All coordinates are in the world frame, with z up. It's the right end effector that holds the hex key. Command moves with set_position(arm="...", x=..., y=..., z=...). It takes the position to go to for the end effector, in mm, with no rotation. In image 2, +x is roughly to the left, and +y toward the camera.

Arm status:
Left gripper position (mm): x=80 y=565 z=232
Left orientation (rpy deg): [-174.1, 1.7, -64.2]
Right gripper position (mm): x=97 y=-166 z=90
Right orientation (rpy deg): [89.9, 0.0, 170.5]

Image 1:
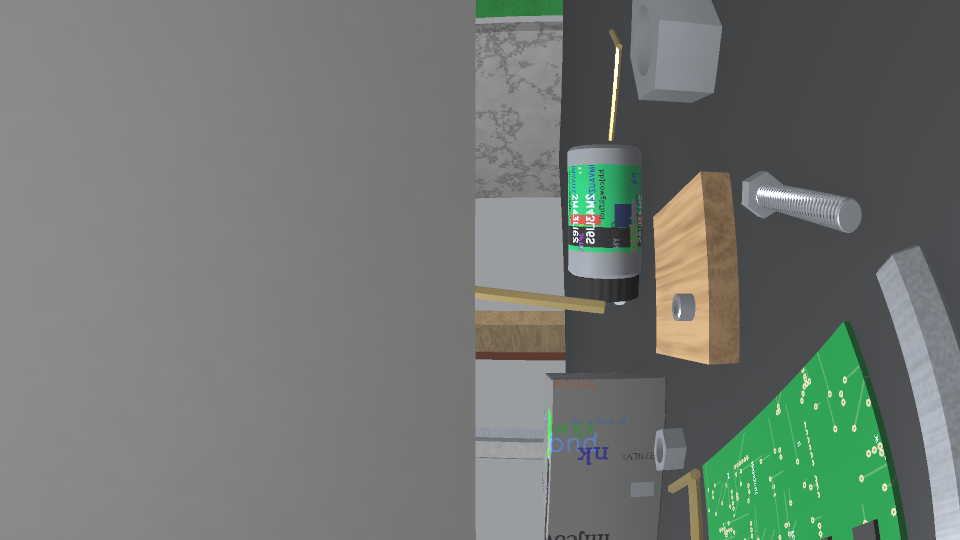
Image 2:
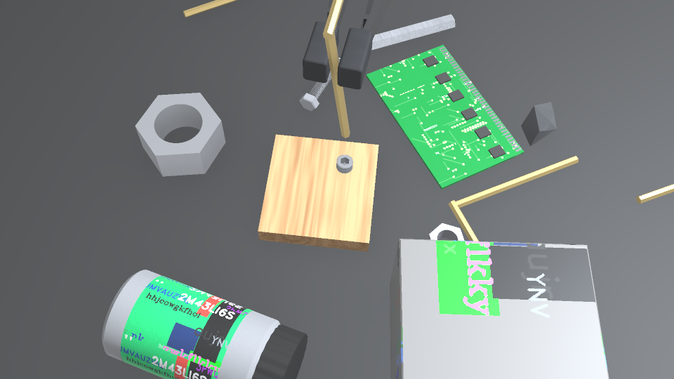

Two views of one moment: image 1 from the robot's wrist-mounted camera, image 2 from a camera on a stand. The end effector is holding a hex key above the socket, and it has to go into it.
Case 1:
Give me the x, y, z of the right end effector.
x=97 y=-166 z=90
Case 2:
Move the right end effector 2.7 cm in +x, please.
set_position(arm="right", x=124, y=-166, z=90)
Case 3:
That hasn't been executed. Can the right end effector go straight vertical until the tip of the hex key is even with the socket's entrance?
set_position(arm="right", x=97, y=-166, z=67)
